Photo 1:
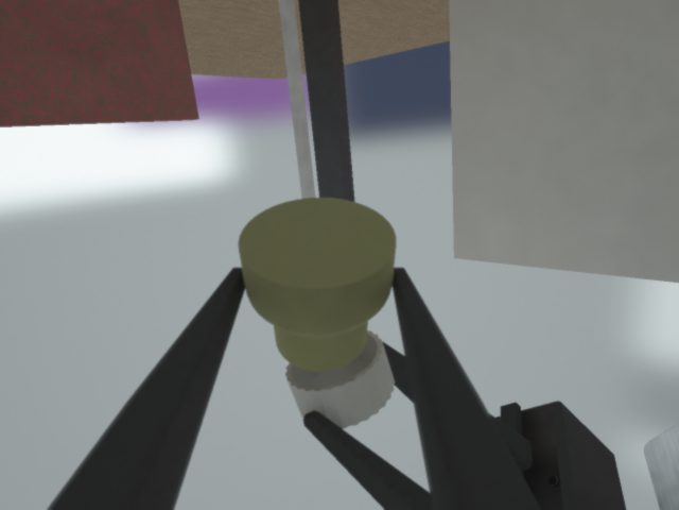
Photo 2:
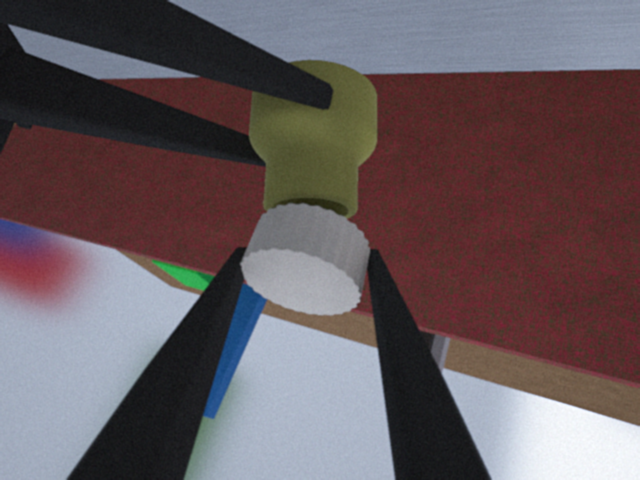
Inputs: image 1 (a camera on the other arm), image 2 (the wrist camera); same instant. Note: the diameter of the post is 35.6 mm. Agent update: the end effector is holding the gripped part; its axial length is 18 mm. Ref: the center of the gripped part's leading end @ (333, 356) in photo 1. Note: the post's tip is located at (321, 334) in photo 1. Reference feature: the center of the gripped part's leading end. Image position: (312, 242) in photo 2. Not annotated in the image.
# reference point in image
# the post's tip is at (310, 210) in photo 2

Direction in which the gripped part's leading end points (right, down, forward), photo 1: [-0.29, -0.90, -0.31]
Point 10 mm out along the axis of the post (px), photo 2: (309, 236)
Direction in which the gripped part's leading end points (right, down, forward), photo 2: [0.24, -0.79, 0.56]
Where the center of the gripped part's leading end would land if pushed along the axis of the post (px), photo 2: (314, 207)
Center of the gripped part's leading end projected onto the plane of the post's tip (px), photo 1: (333, 334)
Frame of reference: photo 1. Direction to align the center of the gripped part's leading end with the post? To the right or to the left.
Left
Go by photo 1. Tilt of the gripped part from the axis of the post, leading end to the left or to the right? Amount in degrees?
16° left
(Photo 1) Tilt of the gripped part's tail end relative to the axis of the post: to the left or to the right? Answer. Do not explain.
Right
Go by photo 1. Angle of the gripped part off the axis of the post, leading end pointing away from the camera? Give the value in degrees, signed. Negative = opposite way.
+19
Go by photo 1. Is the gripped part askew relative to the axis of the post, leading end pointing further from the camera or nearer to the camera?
Further
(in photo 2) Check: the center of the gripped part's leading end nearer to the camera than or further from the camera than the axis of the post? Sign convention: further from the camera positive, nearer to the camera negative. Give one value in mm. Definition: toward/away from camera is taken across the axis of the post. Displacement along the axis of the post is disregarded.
-4.4
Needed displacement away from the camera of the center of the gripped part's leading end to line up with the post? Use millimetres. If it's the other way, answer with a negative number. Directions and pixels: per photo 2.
+4.4
